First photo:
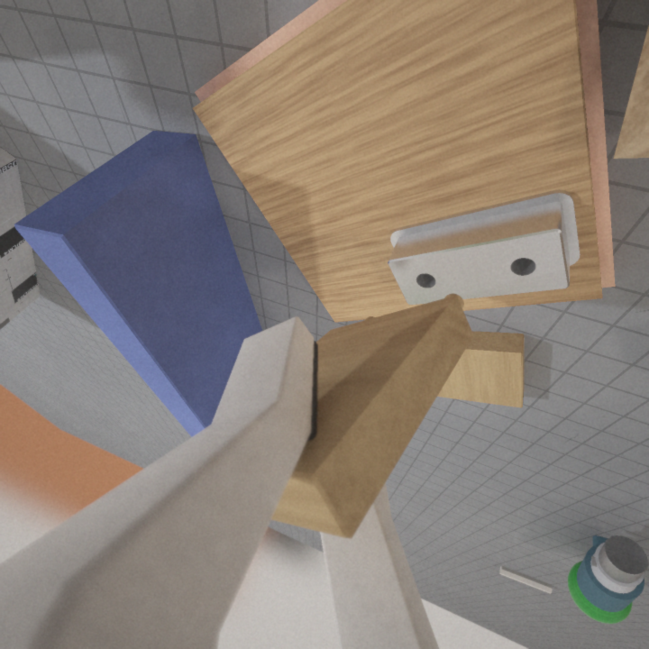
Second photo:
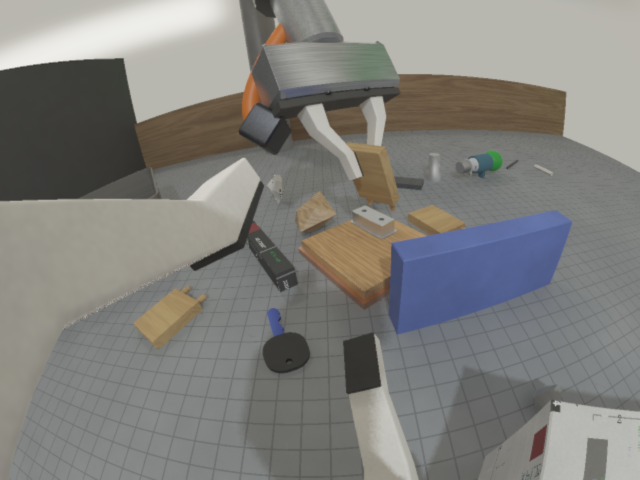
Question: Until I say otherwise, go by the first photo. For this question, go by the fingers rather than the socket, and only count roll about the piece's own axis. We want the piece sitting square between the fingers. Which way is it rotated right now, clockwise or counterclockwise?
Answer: Right now it's rotated counterclockwise, by 12°.
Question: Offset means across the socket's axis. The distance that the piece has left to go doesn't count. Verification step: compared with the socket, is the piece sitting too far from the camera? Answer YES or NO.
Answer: YES
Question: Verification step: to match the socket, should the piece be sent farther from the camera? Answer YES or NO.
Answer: NO
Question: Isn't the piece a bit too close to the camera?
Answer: No
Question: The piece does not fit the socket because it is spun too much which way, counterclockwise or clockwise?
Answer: counterclockwise
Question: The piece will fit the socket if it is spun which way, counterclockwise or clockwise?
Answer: clockwise
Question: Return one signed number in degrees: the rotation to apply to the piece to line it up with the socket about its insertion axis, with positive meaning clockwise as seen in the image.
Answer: 11
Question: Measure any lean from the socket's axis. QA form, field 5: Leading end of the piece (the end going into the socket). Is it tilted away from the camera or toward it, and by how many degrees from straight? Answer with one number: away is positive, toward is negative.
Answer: 16°
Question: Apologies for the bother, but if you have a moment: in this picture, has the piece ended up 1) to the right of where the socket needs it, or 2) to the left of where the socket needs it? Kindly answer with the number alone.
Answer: 2
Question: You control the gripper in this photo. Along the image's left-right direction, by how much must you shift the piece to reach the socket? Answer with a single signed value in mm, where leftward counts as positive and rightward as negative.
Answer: -10.9 mm
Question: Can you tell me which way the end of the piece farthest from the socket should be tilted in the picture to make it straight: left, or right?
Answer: Right
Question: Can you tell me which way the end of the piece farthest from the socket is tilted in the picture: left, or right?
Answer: Left
